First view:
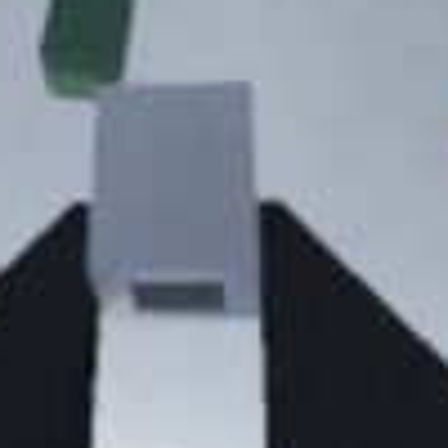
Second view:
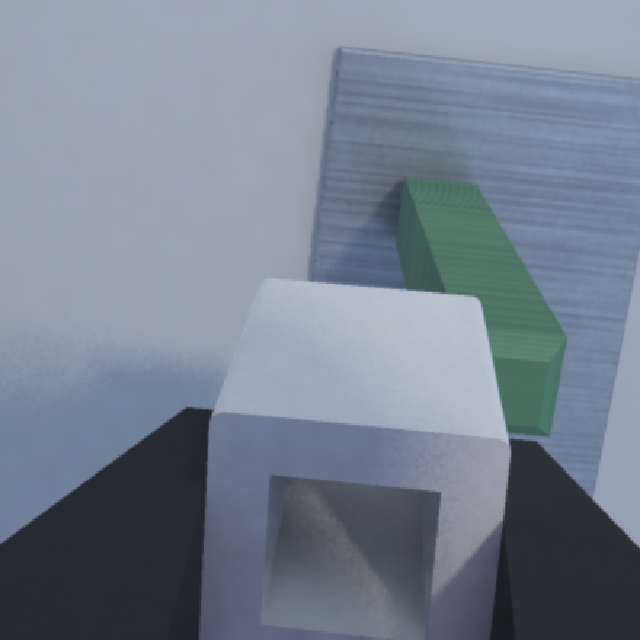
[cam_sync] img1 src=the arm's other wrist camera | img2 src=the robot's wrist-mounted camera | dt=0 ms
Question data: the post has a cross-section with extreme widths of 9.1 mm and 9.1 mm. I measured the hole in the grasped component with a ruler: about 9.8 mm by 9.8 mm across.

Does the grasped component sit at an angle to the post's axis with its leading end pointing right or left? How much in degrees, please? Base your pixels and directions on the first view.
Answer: 5° left
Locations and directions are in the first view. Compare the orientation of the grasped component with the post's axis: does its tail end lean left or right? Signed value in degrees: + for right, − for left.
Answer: 5
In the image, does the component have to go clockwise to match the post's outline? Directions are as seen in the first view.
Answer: Yes.
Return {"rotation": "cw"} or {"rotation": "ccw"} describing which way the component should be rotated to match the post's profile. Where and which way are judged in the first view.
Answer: {"rotation": "cw"}
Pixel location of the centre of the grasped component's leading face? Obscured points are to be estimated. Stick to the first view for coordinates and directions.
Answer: [178, 118]
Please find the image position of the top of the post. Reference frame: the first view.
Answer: [77, 88]
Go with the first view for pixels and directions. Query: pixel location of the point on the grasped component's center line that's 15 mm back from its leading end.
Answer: [178, 238]
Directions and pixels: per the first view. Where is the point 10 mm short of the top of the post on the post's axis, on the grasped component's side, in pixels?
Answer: [64, 163]
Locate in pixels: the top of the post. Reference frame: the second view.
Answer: [508, 391]
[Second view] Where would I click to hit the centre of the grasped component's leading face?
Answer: [362, 388]
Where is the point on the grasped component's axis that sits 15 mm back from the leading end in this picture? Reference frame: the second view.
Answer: [354, 493]
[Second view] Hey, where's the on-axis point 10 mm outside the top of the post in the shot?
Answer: [535, 457]
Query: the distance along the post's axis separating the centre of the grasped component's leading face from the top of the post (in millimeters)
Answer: 3
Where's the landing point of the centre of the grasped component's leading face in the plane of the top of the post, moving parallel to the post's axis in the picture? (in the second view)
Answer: [360, 372]
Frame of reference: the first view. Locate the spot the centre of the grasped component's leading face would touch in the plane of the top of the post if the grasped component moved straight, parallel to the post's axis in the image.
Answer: [181, 99]
